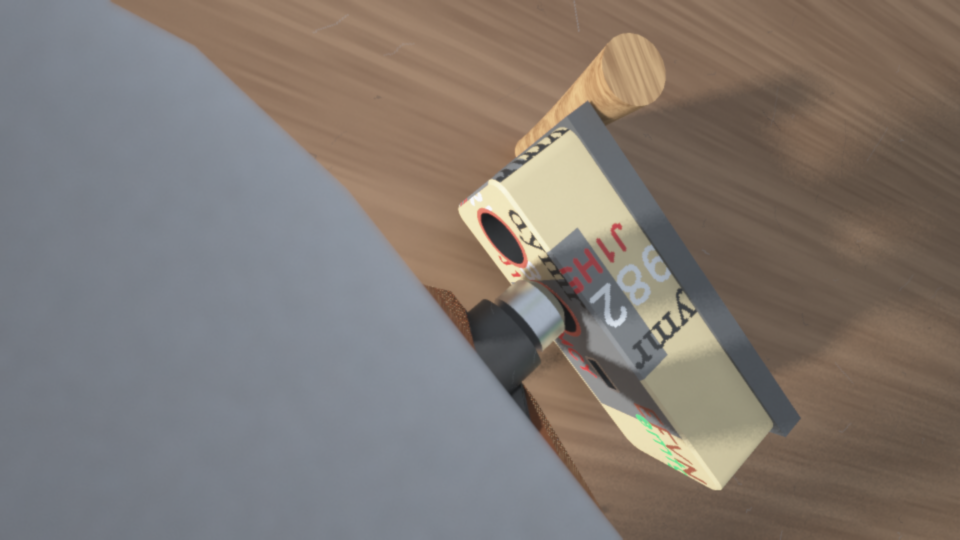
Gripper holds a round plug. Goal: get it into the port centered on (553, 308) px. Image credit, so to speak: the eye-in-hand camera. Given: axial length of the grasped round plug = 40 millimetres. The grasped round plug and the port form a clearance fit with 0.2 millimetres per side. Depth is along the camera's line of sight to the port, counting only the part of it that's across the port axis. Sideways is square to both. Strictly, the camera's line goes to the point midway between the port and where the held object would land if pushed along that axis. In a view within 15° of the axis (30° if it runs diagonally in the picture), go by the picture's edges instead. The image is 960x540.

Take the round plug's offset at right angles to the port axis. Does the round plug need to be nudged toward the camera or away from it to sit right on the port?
Away from it
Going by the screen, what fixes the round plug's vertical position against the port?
Bring it lower
